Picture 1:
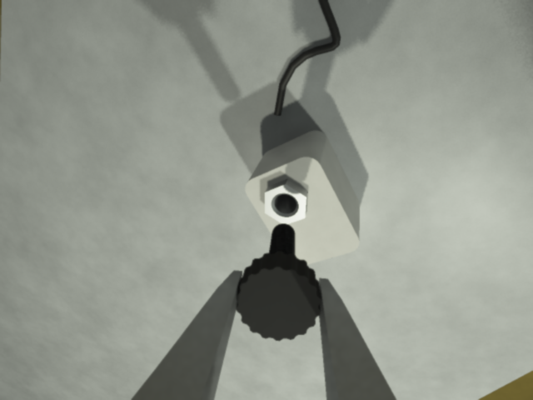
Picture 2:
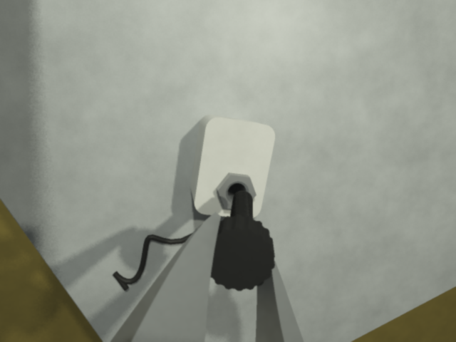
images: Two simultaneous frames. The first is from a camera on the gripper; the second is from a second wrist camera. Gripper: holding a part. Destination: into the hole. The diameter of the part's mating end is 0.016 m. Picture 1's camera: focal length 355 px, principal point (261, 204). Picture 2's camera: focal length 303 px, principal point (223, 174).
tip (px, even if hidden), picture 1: (283, 233)
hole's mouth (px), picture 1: (284, 205)
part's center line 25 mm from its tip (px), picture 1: (282, 250)
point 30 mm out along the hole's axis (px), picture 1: (276, 227)
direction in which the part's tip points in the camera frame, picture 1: [0.09, -0.31, 0.95]
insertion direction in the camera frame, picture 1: [0.24, -0.50, 0.83]
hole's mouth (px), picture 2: (237, 192)
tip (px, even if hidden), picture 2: (242, 199)
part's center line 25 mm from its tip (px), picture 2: (241, 213)
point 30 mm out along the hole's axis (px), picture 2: (245, 203)
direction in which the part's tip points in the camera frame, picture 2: [0.09, -0.31, 0.95]
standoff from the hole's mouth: 33.0 mm
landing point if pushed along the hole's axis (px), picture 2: (234, 187)
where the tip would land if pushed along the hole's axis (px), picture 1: (291, 208)

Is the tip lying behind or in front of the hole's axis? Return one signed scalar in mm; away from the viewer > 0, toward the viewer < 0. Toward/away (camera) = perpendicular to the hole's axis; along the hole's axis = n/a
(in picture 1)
0.4

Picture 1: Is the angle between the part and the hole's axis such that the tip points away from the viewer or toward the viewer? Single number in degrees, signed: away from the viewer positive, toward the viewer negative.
15

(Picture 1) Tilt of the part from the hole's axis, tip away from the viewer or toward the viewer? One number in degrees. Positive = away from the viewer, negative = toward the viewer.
15

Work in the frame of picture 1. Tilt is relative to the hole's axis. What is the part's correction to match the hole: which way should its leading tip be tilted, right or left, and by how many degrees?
Right, 5 degrees
